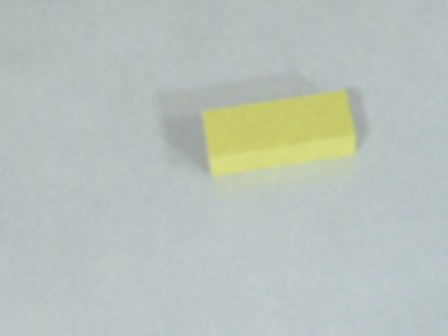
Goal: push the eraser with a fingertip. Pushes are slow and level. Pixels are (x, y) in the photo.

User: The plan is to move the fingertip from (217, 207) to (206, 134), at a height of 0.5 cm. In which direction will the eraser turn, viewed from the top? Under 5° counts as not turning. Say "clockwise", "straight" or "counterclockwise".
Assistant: clockwise

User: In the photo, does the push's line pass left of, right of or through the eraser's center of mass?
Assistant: Left of it

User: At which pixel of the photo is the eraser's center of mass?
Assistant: (278, 132)

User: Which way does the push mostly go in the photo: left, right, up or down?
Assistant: up
